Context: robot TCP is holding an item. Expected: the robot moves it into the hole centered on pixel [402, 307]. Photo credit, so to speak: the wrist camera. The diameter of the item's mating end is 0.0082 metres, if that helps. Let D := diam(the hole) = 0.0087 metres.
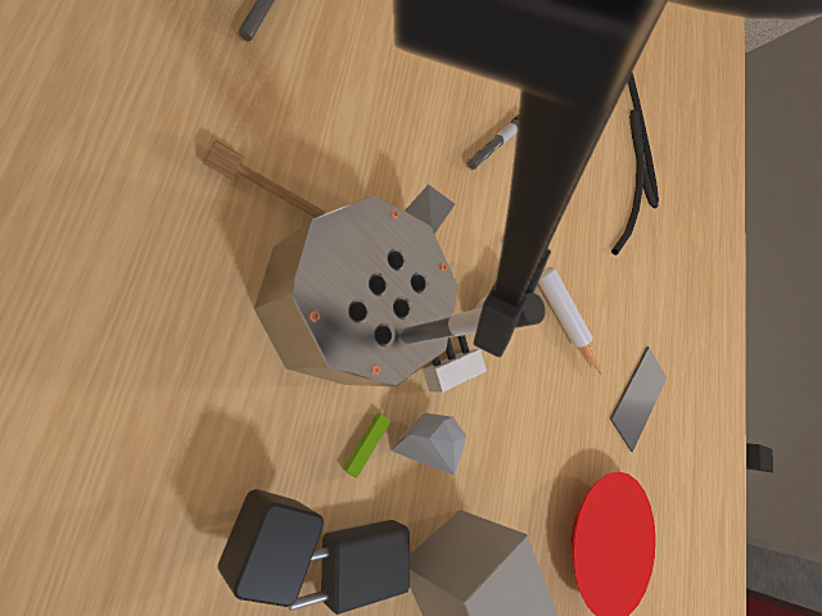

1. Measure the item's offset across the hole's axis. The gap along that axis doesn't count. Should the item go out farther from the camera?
Yes

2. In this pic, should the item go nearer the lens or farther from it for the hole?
Farther

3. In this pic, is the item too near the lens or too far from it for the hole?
Too near

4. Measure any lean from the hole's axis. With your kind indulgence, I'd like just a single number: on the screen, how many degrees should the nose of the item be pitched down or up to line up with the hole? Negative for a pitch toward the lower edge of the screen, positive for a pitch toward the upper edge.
+2.8°

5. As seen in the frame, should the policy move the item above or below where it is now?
Above

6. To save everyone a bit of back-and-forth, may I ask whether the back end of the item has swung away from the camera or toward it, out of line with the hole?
Toward

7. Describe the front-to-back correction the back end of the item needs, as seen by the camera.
Leaning away from the camera

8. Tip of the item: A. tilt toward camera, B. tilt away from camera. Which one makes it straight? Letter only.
A
